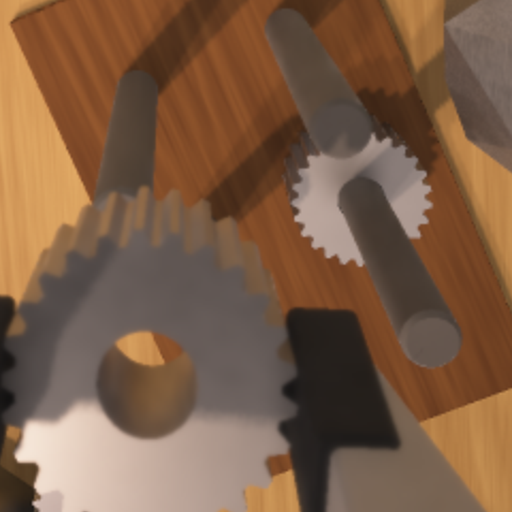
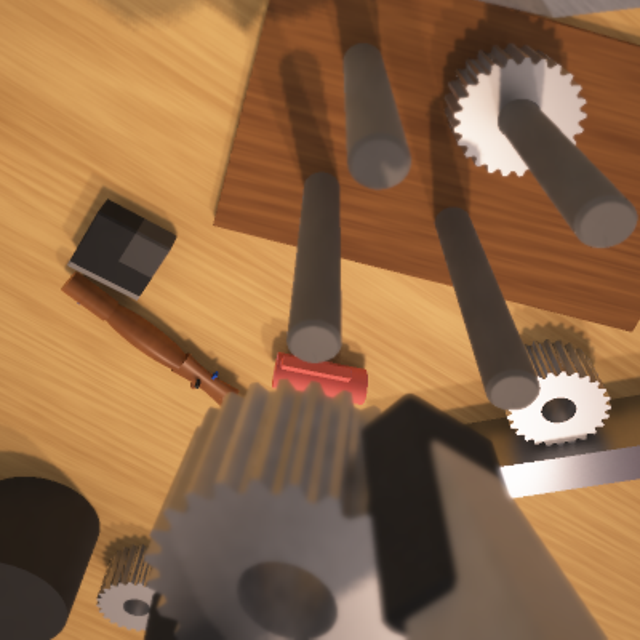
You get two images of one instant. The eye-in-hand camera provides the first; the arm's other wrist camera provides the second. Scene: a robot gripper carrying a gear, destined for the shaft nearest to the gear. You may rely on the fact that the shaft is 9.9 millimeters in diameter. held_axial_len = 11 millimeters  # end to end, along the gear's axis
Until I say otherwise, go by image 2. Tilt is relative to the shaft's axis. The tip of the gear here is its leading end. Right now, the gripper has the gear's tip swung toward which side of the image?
Right
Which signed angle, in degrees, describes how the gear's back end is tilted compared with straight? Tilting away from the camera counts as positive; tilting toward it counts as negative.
-5°
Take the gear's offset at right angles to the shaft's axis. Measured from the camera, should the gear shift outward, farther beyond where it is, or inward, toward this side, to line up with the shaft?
Outward
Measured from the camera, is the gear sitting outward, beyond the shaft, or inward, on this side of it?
Inward
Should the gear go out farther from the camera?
Yes
